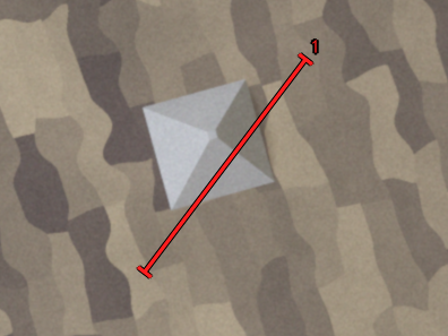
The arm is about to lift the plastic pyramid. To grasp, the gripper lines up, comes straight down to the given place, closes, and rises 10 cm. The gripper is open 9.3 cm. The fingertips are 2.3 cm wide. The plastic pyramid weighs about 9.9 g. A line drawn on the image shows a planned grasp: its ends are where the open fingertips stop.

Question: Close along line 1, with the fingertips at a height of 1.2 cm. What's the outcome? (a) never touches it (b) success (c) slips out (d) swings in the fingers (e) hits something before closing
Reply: c
